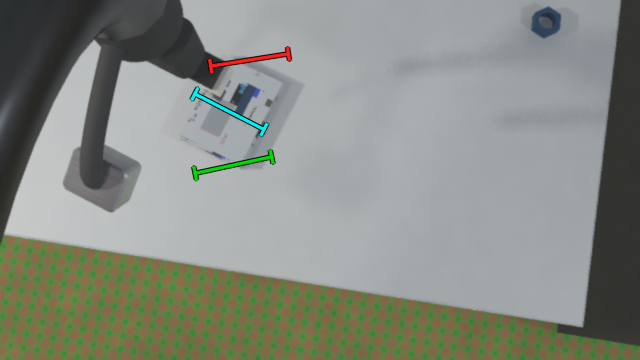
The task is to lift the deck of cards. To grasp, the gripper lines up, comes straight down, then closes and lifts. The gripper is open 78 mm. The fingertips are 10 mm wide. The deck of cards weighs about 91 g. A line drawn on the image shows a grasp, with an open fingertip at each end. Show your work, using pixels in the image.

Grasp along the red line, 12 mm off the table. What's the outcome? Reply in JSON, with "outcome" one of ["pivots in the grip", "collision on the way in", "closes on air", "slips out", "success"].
Open fingertips: (210, 66) and (288, 53)
Way in: clear.
The fingers overlap it by 7 mm from their tips.
They meet a corner or a slope.
That's too steep for friction to hold.
Answer: {"outcome": "slips out"}
